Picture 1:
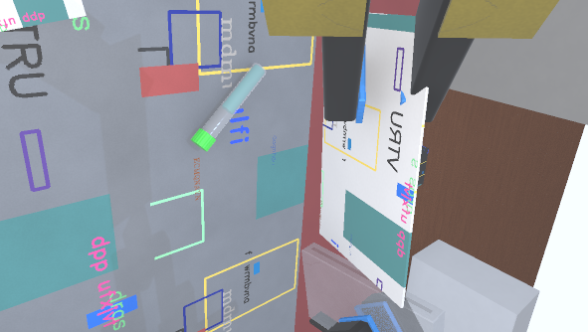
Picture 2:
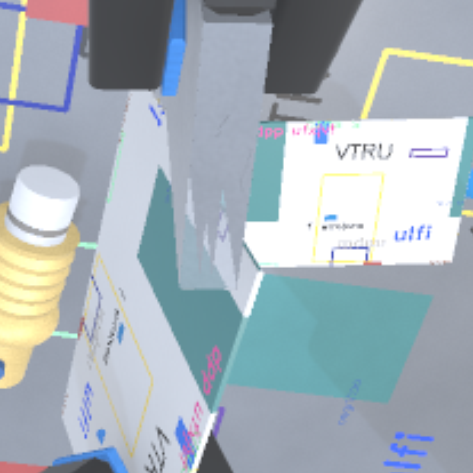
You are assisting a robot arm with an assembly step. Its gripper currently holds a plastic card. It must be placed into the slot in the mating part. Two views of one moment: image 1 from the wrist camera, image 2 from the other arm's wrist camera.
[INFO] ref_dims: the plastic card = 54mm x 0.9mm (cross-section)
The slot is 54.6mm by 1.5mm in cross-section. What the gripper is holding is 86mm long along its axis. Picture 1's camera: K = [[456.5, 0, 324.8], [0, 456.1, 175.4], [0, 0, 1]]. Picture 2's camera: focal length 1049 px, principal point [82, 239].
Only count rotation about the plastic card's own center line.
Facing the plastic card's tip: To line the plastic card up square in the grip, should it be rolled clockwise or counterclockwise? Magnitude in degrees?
counterclockwise, 30°
